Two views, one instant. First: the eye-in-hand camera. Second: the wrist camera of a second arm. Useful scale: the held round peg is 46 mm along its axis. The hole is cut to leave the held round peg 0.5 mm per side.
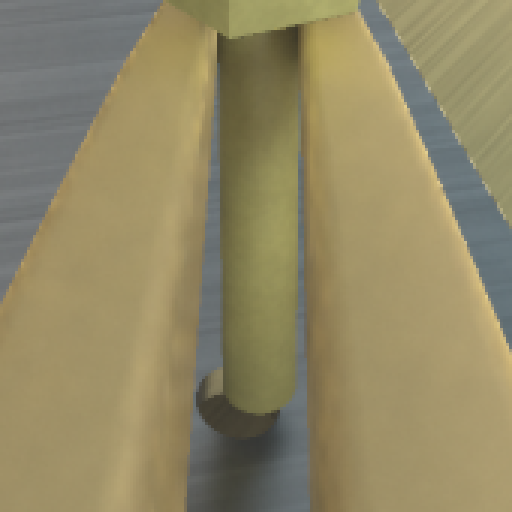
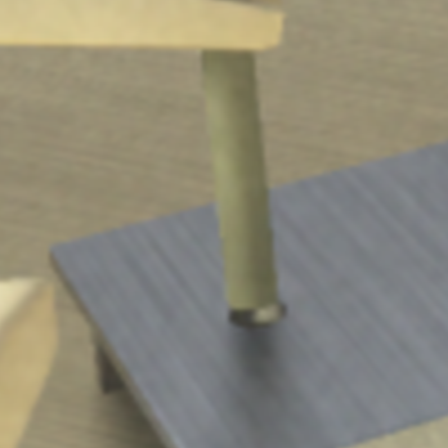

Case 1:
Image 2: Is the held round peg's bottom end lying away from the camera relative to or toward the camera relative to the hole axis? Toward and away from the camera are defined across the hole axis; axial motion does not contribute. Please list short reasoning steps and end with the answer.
Image 2: tip at (253, 302), hole at (257, 313)
Image 1: tip at (259, 385), hole at (238, 401)
Let g be the gap along the axis, d the offset away from image 2's camera, and s the offset to the right in image 2
s ≈ -0.3 mm
In image 2 it looks 1.3 mm out along the axis: 0.87 g + 0.49 d = 1.3
In image 1 it looks 1.4 mm across the axis (right is positive): -0.99 d - 0.15 s = 1.4
Solving: g = 2.3 mm, d = -1.4 mm
=> Toward
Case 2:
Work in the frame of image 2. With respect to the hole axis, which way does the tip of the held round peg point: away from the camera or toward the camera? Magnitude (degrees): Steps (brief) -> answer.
If it were straight, the held round peg would be seen about 61° from end-on
It's seen about 69° from end-on
Its top leans 69 - 61 = 8° away from the camera, so its tip points toward the camera
=> Toward, 8°
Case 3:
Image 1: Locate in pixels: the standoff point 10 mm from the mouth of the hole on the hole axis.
(254, 308)
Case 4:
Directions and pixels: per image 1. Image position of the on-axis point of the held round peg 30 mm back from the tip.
(258, 84)
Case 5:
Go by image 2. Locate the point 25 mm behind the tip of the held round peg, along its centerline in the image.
(231, 93)
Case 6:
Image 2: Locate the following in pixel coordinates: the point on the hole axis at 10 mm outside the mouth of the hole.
(249, 235)
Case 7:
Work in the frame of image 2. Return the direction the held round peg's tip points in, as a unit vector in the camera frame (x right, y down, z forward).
[0.08, 0.98, 0.17]
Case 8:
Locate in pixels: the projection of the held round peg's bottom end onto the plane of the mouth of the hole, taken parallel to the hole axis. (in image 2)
(255, 319)
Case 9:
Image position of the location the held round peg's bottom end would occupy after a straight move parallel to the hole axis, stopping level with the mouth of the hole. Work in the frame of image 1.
(256, 405)
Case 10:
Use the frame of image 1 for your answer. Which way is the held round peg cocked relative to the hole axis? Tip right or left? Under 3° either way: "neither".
Right
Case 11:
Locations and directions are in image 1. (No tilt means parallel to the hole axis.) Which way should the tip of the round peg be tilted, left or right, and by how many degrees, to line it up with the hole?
Left, 7 degrees
